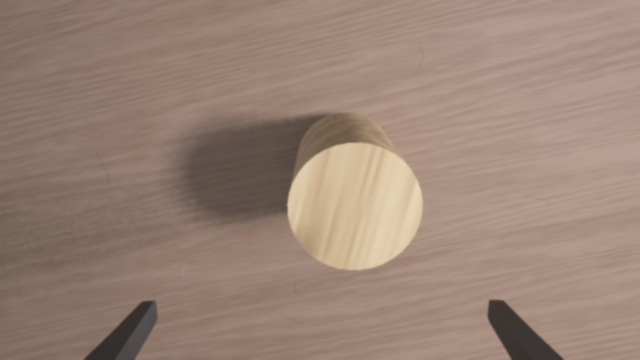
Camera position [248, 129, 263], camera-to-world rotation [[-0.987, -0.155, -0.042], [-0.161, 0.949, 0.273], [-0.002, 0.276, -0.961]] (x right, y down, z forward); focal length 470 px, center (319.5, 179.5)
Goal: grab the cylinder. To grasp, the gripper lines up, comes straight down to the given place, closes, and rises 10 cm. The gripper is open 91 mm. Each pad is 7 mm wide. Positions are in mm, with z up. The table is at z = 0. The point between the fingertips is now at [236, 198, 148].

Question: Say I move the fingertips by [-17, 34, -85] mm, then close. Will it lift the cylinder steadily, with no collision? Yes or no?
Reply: No
